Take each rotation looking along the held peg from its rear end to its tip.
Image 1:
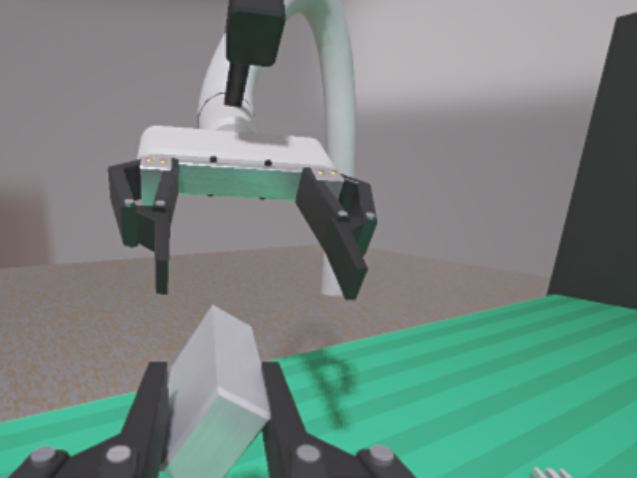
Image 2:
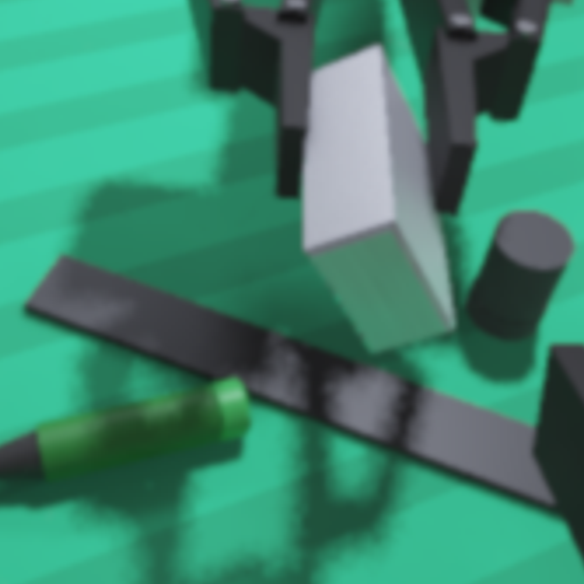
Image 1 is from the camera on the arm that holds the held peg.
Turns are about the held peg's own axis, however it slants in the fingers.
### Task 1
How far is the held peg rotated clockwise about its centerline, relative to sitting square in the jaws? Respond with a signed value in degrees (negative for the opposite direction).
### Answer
32
